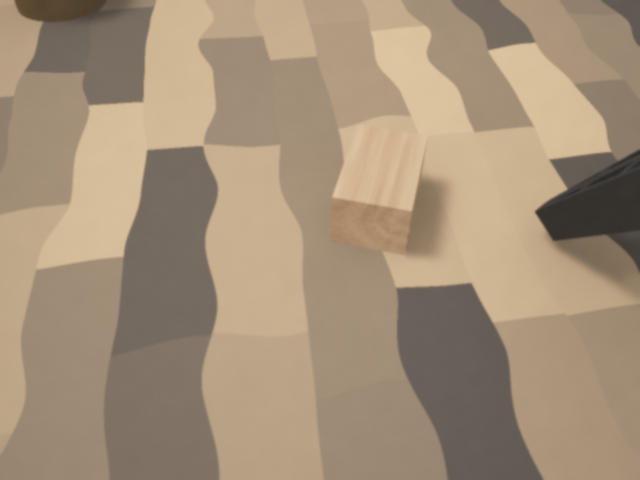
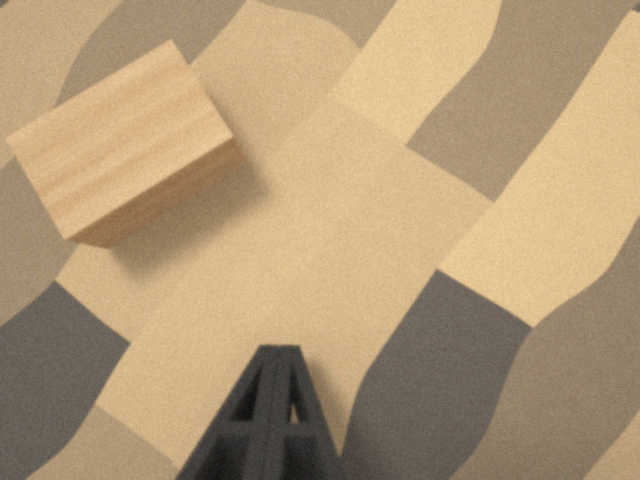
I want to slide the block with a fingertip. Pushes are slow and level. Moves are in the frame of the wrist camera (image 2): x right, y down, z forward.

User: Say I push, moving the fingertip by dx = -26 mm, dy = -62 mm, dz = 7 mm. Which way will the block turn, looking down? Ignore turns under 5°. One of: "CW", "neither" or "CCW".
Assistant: CCW

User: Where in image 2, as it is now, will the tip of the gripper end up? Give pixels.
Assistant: (182, 115)

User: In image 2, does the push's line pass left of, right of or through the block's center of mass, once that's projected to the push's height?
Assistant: Right of it
